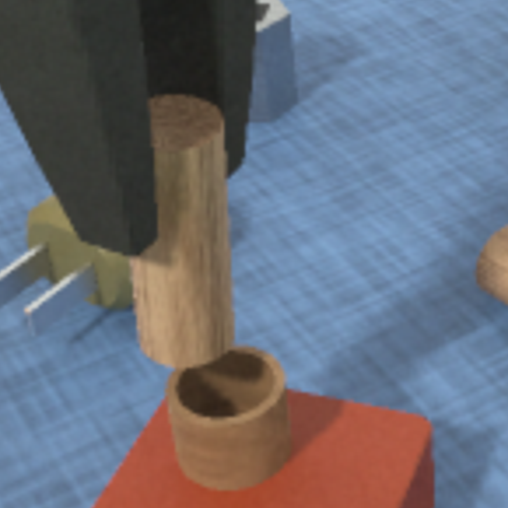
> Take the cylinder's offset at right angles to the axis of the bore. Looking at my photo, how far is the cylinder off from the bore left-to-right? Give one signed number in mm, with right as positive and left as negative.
-5 mm
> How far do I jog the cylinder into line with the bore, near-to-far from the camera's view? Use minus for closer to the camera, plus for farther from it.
-4 mm
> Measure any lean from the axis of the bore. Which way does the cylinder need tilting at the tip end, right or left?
Right
